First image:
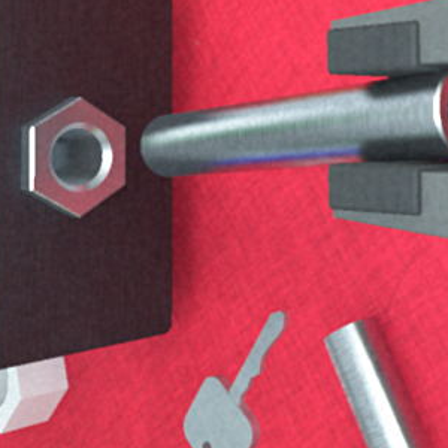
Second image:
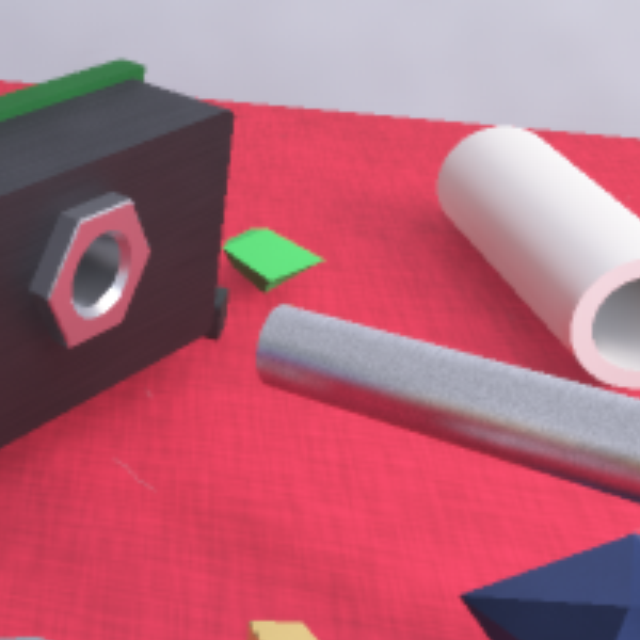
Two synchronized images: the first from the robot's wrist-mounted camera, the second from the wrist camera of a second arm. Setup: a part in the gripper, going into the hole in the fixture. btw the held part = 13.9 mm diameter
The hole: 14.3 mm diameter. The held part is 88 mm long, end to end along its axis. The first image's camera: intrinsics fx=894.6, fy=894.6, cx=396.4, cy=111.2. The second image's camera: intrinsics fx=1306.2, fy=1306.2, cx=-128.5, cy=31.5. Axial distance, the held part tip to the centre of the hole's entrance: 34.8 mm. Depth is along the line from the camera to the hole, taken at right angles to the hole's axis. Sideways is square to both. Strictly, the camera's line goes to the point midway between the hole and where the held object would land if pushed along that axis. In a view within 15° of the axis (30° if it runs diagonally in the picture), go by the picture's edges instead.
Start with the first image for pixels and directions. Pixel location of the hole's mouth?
x=81, y=157

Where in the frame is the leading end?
x=169, y=146

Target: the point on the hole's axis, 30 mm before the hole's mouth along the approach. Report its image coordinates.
x=155, y=159

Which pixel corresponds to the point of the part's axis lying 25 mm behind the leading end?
x=232, y=138

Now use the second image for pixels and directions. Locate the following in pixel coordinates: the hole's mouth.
x=102, y=274

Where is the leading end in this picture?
x=276, y=345

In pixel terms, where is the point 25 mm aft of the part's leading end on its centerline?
x=426, y=389

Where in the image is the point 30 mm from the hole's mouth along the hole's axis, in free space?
x=241, y=339

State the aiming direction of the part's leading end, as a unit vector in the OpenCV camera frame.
[-0.71, -0.10, 0.70]

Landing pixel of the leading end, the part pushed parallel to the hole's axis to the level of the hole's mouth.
x=112, y=269

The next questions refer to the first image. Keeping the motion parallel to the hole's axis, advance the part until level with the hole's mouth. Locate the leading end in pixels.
x=81, y=144

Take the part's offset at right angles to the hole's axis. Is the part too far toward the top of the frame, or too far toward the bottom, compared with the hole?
Too far toward the top

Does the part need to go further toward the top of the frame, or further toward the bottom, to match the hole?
Further toward the bottom

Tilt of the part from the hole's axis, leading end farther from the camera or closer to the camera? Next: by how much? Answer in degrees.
7° farther

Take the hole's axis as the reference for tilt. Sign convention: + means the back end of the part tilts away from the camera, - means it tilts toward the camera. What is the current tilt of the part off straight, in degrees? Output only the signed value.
-7

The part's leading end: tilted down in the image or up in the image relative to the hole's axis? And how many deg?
4° down

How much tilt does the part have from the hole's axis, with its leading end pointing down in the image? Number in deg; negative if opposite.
4
